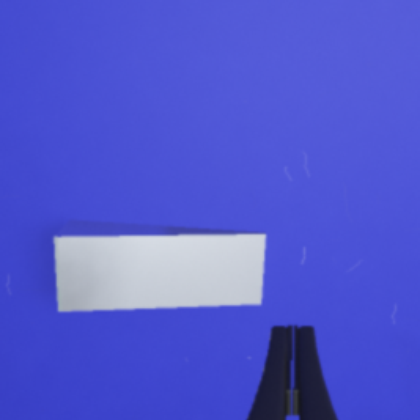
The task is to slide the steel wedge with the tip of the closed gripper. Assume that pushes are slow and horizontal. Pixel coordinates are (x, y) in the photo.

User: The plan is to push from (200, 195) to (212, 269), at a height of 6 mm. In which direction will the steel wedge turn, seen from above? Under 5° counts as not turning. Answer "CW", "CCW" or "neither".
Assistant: CW
